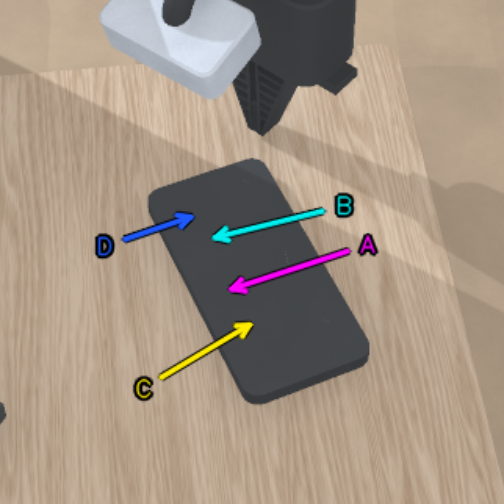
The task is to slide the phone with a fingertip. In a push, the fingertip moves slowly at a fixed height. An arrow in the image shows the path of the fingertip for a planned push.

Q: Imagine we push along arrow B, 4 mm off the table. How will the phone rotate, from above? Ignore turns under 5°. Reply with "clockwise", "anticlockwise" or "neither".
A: anticlockwise
